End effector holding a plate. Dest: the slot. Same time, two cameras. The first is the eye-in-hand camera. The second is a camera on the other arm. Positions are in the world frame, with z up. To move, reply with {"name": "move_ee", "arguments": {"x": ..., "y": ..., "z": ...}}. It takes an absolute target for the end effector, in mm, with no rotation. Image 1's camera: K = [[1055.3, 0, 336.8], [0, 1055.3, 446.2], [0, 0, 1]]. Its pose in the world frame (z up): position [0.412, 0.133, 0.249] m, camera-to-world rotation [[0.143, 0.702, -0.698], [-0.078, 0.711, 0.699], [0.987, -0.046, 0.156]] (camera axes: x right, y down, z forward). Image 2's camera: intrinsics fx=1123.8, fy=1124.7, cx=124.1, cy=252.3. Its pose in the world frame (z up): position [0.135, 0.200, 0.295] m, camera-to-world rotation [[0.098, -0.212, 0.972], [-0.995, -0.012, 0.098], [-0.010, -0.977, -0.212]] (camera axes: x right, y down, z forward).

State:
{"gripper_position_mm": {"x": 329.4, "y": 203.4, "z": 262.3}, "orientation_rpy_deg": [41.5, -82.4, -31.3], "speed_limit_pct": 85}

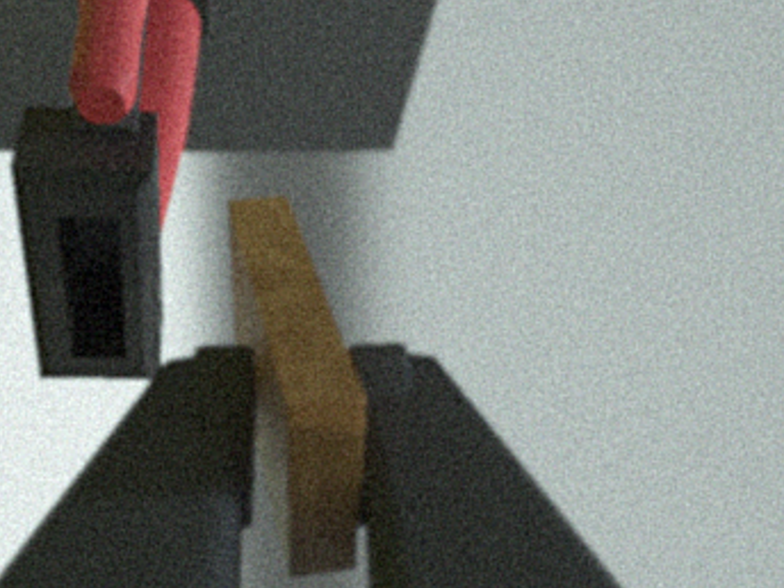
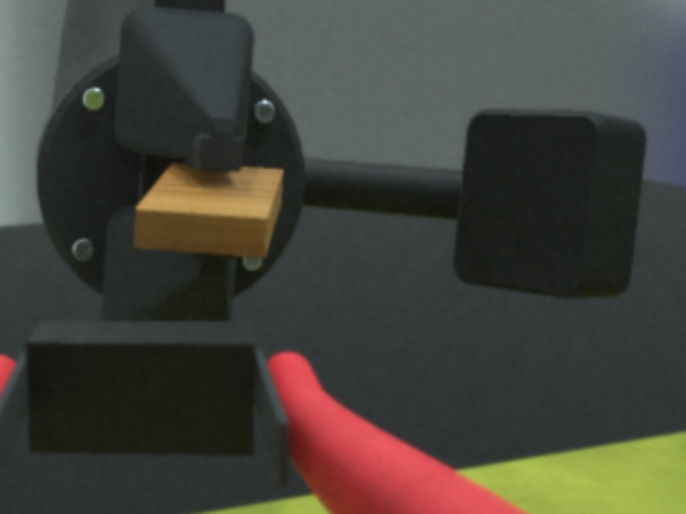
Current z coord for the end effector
262.3

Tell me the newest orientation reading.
[41.5, -82.4, -31.3]

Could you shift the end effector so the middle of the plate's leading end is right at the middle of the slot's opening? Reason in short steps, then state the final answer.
Now at {"x": 329.4, "y": 203.4, "z": 262.3}
Move by {"x": -8.8, "y": 7.6, "z": -19.7}
x: 329.4 - 8.8 = 320.6
y: 203.4 + 7.6 = 211.0
z: 262.3 - 19.7 = 242.6
=> {"name": "move_ee", "arguments": {"x": 320.6, "y": 211.0, "z": 242.6}}
